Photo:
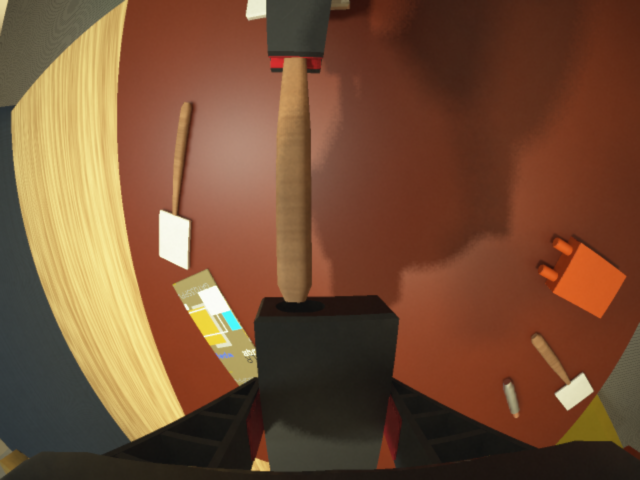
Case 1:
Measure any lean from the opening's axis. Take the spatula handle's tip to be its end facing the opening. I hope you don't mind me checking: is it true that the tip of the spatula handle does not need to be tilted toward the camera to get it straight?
Yes

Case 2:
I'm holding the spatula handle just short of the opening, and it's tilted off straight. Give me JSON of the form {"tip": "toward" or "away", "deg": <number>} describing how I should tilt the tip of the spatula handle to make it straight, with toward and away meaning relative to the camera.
{"tip": "away", "deg": 3}

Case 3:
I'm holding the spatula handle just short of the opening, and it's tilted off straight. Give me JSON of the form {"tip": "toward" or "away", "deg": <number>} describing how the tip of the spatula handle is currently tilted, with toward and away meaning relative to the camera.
{"tip": "toward", "deg": 3}

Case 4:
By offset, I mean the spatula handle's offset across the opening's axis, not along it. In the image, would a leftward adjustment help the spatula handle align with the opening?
No

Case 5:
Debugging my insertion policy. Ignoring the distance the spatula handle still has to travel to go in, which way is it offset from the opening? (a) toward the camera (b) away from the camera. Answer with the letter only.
a

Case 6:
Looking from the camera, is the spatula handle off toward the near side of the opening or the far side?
Near side
